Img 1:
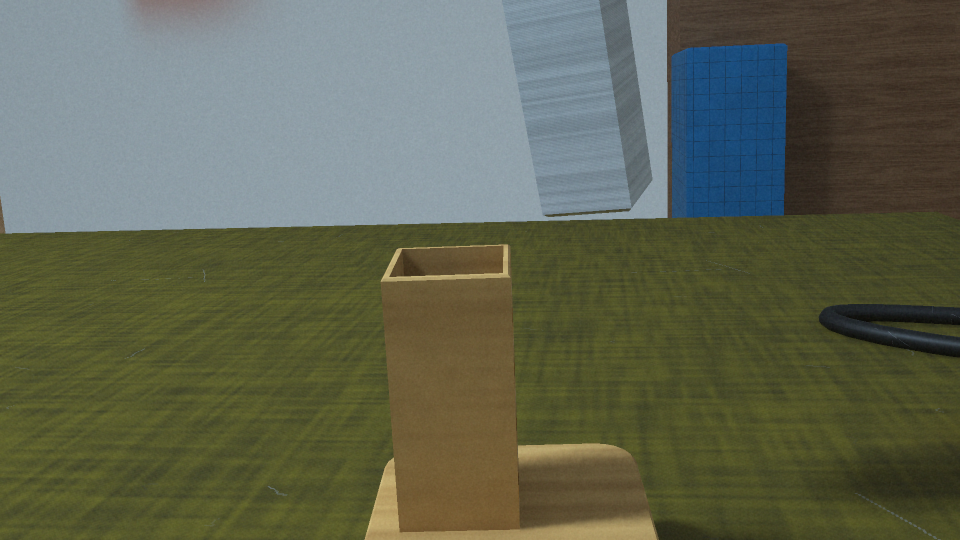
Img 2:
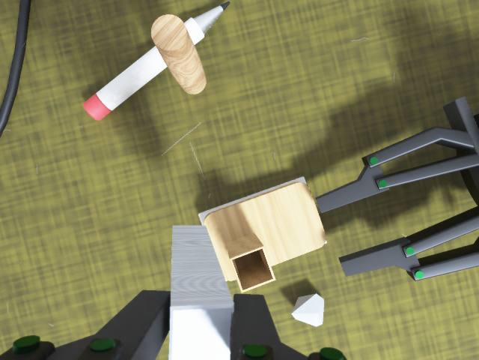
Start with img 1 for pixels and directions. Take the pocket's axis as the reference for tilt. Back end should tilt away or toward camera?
away

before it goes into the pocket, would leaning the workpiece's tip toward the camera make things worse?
no

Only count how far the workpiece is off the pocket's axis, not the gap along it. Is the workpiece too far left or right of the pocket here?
right

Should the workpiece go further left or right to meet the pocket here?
left

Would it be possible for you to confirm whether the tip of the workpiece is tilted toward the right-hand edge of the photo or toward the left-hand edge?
It is tilted toward the right-hand edge.

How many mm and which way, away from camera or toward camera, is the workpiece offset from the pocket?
27.5 mm away from the camera.

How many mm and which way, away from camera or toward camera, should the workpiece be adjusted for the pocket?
27.5 mm toward the camera.

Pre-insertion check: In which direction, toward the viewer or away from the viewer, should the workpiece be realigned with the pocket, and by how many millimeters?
Toward the viewer, 27.5 mm
